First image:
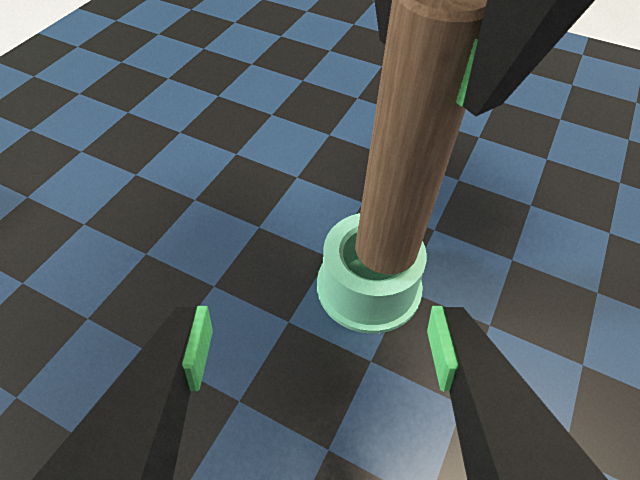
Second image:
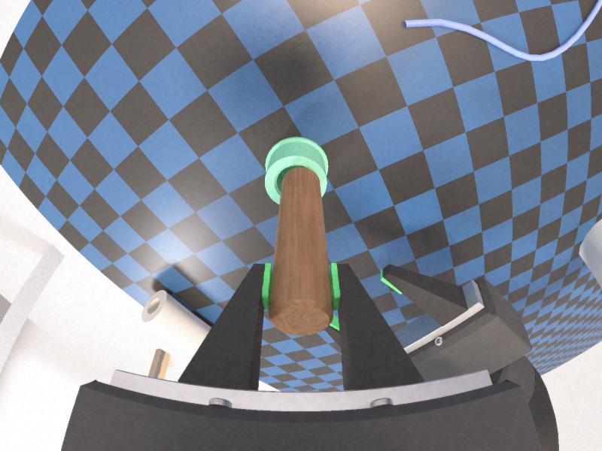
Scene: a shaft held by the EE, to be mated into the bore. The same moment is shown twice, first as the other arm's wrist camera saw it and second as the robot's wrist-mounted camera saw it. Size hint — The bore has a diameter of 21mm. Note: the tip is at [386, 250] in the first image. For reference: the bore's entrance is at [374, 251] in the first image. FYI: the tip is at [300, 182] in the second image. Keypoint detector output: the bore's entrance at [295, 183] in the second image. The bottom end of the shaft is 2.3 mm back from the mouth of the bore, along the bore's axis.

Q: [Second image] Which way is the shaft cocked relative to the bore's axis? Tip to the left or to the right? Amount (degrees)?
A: left, 0.8 degrees
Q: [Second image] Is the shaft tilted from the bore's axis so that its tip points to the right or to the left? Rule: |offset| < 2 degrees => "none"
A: none
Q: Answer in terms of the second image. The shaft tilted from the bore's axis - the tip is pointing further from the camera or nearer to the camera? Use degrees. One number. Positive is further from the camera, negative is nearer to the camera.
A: 1.0
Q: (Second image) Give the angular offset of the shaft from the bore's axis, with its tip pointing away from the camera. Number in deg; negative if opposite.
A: 1.0
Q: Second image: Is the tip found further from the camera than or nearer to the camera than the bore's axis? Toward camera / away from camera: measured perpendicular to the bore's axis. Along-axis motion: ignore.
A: nearer
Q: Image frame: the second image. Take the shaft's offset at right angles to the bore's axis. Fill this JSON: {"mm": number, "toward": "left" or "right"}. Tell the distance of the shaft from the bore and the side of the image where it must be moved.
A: {"mm": 2.8, "toward": "left"}
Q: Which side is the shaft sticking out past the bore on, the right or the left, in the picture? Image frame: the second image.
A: right
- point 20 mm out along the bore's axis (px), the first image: [381, 211]
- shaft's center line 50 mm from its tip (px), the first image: [414, 129]
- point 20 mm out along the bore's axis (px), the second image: [294, 205]
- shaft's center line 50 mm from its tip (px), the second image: [300, 246]
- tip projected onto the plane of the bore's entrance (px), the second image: [301, 180]
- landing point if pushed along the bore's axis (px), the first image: [385, 254]
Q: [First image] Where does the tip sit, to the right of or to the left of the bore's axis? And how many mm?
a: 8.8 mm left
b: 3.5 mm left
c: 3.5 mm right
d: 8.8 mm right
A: c
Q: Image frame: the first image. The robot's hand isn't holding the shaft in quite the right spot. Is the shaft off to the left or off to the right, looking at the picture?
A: It's off to the right.
